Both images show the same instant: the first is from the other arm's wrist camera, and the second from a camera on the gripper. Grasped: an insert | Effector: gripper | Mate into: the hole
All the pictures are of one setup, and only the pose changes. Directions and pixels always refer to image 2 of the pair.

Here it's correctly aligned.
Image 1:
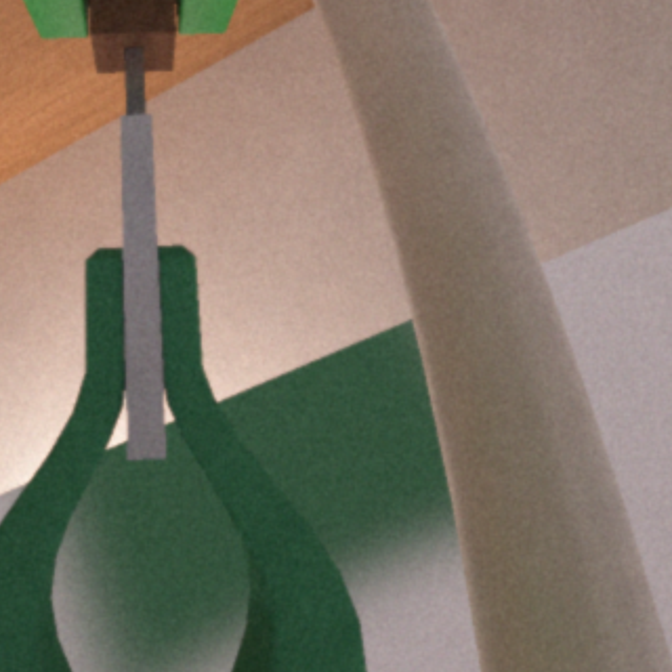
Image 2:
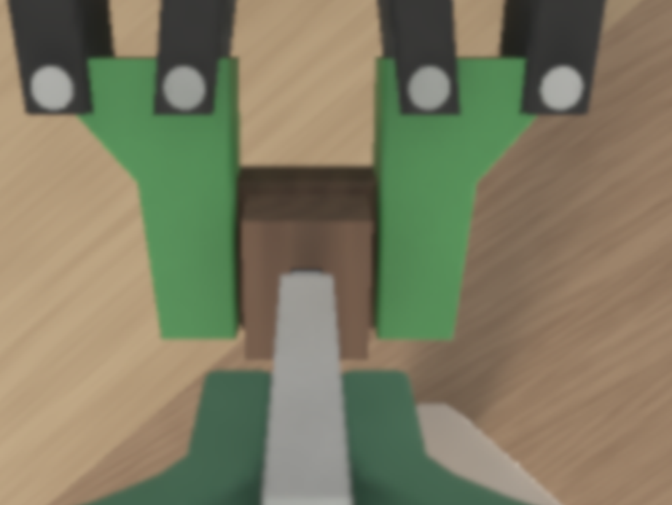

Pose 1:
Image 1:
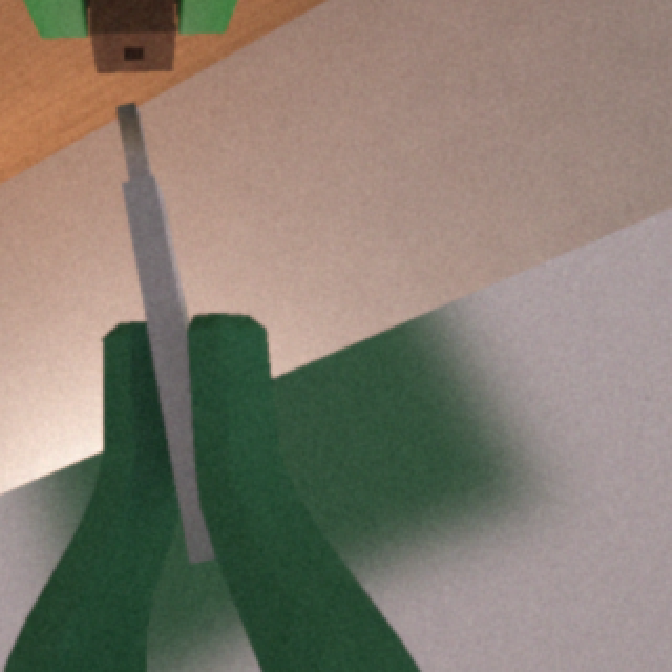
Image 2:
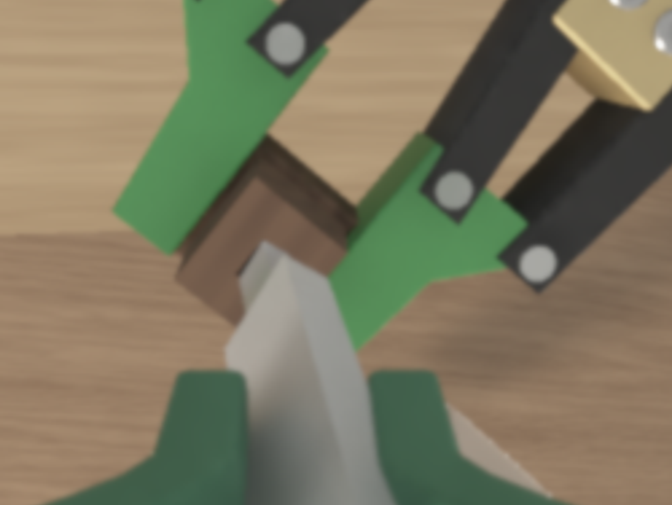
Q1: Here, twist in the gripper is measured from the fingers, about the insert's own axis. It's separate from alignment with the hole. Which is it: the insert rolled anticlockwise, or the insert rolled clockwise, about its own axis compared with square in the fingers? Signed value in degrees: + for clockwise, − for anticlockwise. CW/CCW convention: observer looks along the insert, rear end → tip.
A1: 32
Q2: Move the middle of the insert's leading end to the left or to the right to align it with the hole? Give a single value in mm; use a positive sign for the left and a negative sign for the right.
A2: 0.9
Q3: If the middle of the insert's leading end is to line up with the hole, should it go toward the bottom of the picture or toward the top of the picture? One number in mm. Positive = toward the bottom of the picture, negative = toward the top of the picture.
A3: 3.3
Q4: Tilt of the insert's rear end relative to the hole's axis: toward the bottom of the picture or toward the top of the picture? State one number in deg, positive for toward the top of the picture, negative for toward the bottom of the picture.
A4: -6
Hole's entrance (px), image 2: (260, 266)
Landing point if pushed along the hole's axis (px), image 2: (267, 240)
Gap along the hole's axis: 11.9 mm
